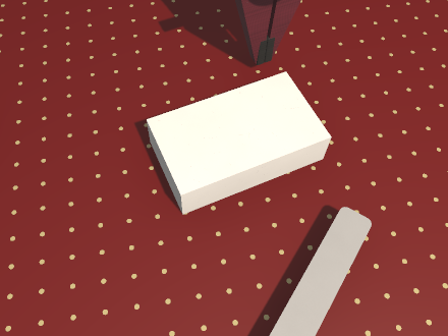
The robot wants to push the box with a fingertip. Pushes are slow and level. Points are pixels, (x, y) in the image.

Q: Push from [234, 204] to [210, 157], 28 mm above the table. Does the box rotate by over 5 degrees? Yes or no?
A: Yes
